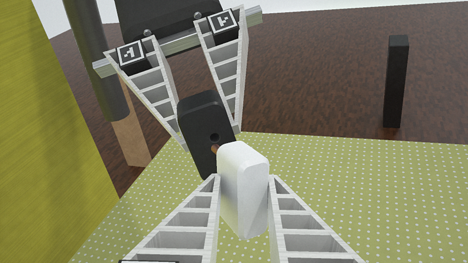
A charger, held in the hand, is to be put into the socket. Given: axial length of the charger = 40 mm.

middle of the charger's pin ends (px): [215, 164]
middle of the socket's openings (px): [220, 152]
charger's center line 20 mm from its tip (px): [233, 181]
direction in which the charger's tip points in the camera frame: [-0.48, -0.32, 0.82]
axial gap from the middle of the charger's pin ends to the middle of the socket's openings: 13.2 mm
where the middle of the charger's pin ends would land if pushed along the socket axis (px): [212, 151]
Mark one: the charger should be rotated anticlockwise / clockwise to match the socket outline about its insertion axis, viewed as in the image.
anticlockwise
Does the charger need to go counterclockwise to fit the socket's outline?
Yes
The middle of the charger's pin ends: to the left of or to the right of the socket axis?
left
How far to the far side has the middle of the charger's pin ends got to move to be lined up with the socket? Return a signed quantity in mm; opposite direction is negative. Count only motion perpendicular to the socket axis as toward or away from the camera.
1.5
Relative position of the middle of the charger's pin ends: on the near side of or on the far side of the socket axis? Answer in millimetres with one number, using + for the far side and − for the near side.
-1.5
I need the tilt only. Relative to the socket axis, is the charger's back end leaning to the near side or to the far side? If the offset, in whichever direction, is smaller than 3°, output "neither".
neither
